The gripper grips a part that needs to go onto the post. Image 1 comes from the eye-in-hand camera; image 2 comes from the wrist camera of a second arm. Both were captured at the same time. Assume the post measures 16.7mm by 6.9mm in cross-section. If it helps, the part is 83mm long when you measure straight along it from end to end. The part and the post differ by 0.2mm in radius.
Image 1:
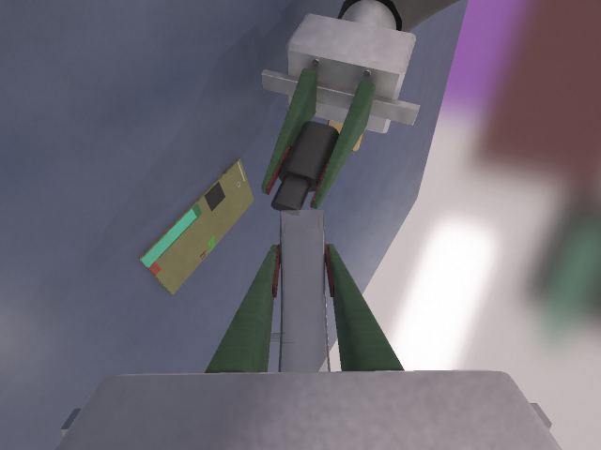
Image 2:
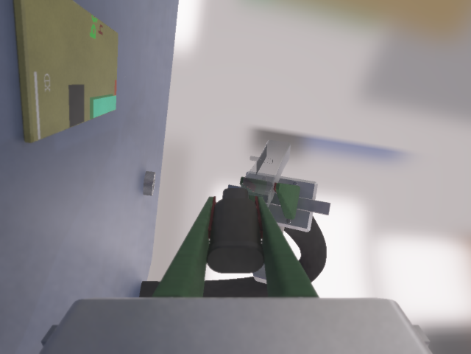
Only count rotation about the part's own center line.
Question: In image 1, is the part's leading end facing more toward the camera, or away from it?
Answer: away
